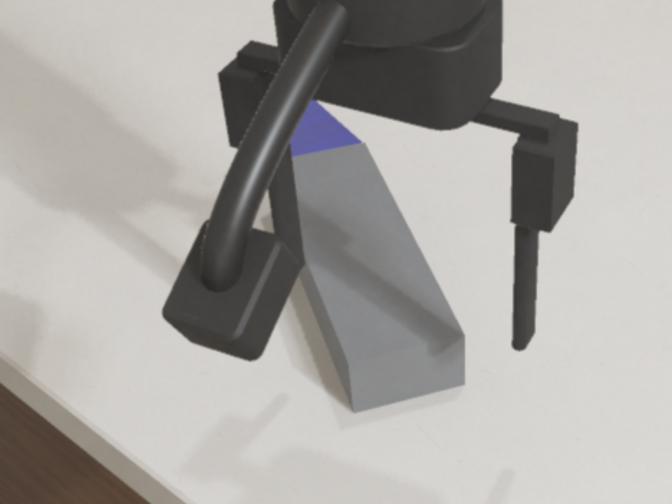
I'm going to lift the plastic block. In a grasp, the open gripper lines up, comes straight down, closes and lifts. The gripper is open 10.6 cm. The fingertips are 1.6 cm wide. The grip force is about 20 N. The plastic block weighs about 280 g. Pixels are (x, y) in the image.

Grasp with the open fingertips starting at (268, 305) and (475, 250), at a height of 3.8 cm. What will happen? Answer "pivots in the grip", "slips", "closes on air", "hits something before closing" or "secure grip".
closes on air
